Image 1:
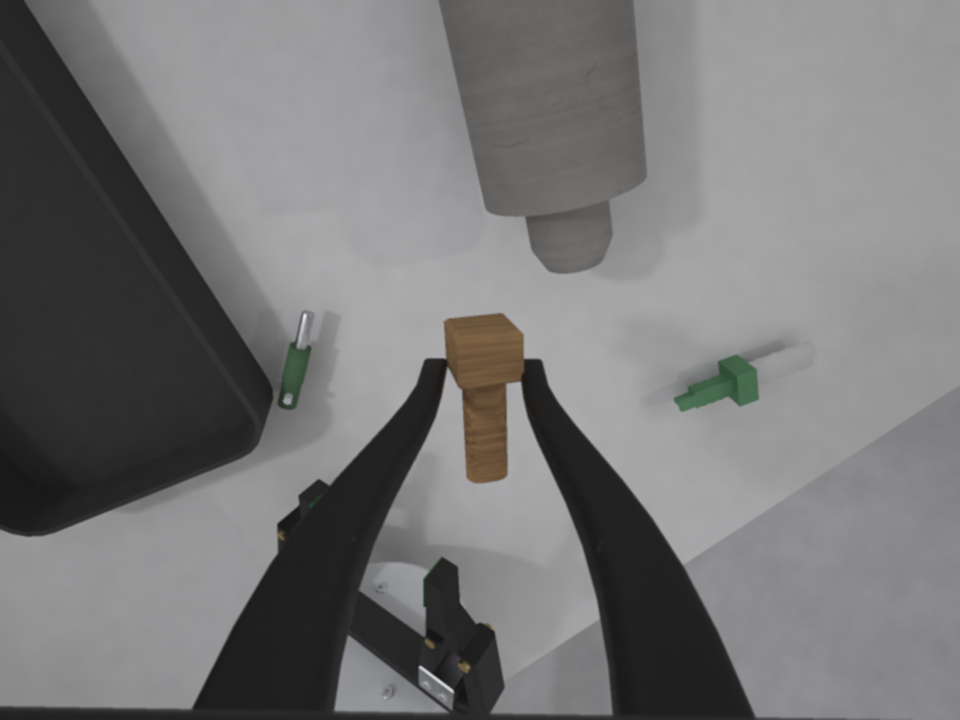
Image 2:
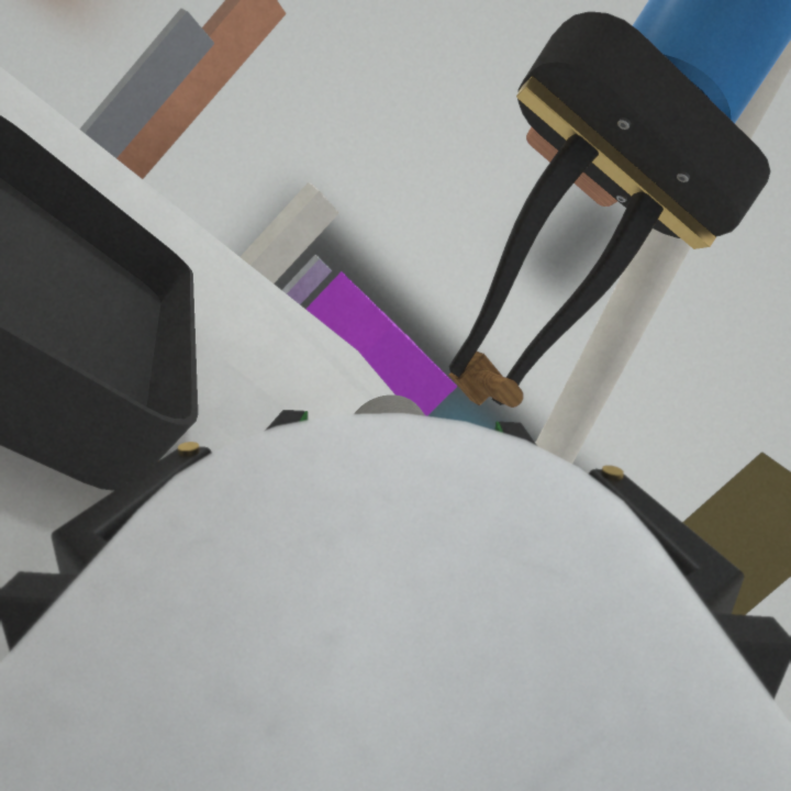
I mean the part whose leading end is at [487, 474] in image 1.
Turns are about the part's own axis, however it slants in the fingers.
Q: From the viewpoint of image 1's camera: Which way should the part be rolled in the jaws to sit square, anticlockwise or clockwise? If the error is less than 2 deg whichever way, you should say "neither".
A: clockwise
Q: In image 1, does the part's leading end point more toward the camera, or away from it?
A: away
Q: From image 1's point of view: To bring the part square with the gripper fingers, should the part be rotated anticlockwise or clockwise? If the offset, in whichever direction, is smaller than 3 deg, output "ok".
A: clockwise
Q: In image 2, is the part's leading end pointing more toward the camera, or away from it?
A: toward
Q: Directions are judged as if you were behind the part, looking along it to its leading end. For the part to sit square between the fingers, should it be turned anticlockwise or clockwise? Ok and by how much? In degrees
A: clockwise, 15 deg
